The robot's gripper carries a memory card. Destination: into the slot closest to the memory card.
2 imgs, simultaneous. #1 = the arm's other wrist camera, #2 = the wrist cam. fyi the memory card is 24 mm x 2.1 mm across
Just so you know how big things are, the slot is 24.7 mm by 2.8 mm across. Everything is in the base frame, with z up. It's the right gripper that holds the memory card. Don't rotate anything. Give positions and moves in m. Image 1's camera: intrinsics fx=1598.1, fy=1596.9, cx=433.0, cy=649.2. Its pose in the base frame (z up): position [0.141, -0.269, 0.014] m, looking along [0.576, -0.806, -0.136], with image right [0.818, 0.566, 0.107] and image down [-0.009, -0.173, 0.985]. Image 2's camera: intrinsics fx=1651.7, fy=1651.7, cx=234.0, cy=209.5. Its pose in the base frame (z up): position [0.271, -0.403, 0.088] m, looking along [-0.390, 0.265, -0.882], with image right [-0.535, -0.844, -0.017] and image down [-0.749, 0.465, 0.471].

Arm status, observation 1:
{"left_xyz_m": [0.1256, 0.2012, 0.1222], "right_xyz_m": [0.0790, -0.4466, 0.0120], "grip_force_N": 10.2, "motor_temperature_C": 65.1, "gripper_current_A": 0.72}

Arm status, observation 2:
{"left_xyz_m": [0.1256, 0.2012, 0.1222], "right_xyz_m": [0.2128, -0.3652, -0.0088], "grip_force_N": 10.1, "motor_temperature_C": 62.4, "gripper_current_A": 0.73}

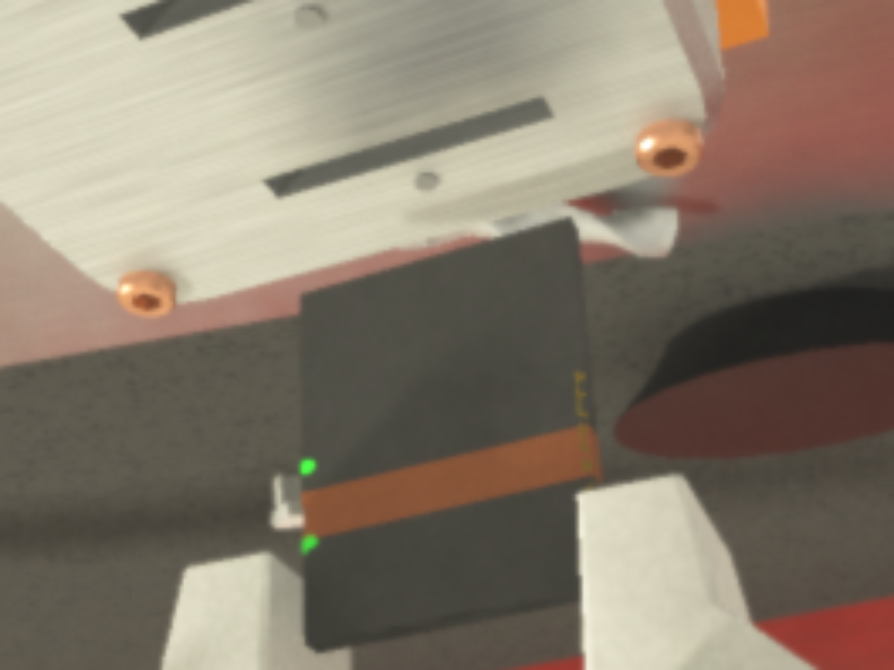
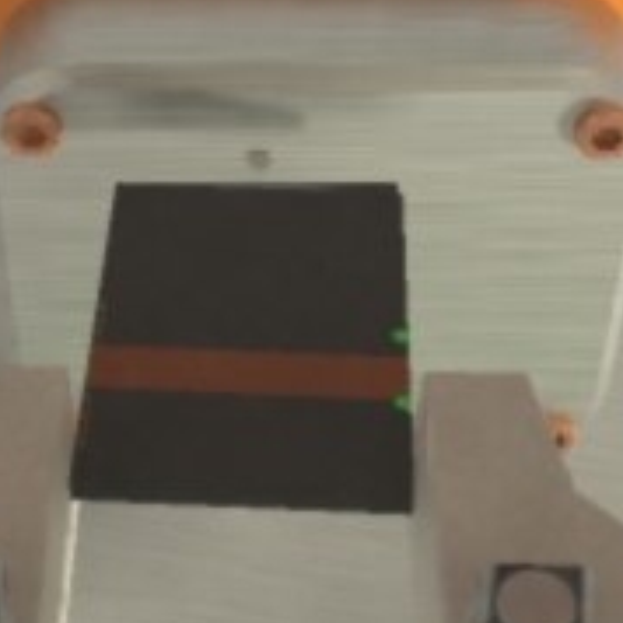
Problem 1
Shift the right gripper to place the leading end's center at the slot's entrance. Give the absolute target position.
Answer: [0.2093, -0.3631, -0.0169]
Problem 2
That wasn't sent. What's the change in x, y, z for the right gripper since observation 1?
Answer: [0.1338, 0.0814, -0.0208]
